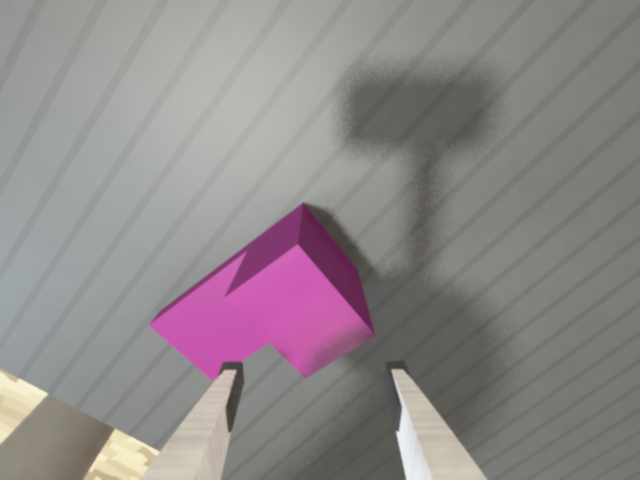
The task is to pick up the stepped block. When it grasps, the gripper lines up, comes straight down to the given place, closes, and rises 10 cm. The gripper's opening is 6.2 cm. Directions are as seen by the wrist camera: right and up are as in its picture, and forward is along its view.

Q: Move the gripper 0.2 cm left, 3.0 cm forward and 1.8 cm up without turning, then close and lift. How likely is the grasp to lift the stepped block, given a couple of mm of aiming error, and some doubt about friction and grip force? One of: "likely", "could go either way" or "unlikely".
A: could go either way
